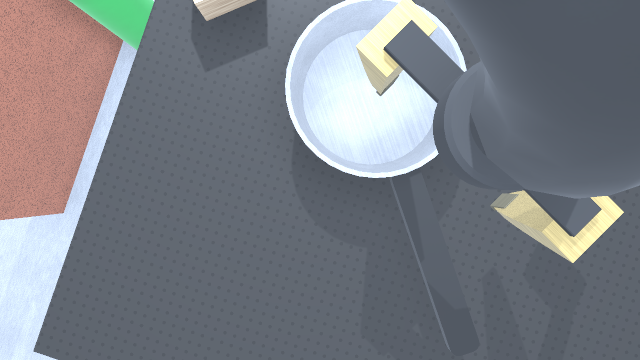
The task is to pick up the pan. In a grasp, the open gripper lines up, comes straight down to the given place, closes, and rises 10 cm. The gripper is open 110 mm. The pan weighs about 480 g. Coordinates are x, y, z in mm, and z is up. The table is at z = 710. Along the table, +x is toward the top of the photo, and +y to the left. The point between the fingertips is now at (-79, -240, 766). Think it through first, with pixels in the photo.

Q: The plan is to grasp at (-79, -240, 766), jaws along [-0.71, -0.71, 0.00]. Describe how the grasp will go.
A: Open fingertips: (387, 90) and (496, 199)
Their height above the table: 56 mm
Way in: clear.
Between the pads: nothing. They close 2 mm short of it.
Answer: The fingers miss it, and close on air.
